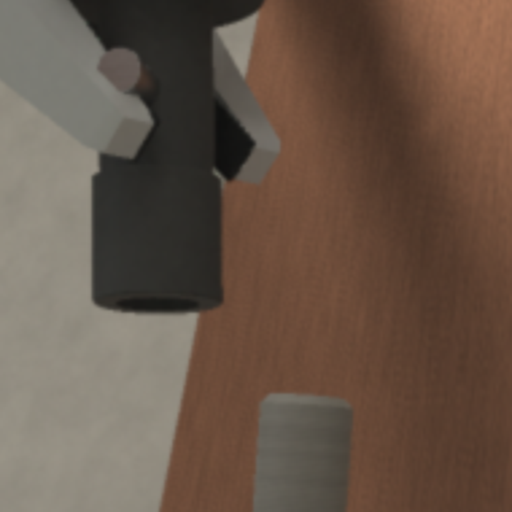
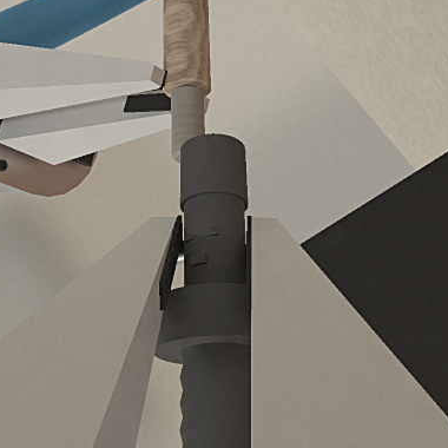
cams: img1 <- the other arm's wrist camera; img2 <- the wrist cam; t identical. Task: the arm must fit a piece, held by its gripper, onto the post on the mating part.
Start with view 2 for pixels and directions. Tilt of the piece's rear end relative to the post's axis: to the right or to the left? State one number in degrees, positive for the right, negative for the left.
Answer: -1
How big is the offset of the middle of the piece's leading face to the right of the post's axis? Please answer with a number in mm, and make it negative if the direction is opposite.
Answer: 6.3
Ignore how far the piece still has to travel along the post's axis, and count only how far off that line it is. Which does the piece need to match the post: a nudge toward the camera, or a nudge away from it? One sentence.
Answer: It needs a nudge away from the camera.
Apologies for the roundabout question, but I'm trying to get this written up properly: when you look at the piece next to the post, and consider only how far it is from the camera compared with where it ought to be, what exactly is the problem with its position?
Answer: It's too close to the camera
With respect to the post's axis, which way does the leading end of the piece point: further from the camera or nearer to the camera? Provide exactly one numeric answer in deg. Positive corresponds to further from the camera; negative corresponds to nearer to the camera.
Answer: 6
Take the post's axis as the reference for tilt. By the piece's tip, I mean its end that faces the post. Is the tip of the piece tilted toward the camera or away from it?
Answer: away
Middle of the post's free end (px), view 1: (307, 396)
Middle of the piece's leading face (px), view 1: (158, 304)
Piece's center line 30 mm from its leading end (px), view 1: (156, 53)
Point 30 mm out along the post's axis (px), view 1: (328, 104)
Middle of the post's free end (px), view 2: (188, 159)
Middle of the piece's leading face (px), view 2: (212, 149)
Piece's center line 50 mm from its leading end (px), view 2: (217, 366)
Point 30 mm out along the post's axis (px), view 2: (190, 263)
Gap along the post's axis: 10.8 mm
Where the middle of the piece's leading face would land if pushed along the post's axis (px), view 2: (211, 108)
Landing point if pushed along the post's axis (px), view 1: (151, 395)
